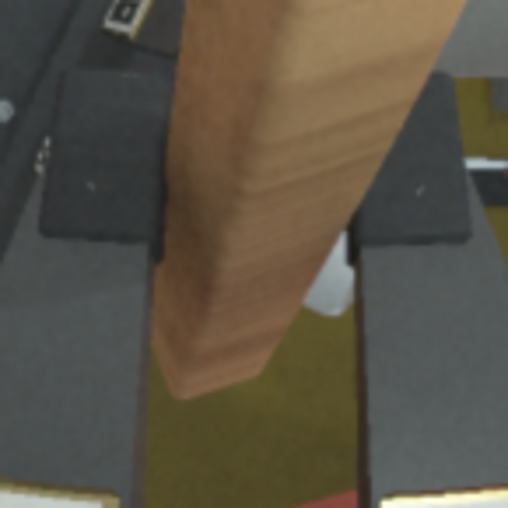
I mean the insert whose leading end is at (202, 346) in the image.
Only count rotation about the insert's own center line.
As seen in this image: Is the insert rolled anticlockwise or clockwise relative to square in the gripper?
Anticlockwise
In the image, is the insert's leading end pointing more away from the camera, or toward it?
Away
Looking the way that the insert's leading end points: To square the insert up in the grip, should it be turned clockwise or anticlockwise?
Clockwise
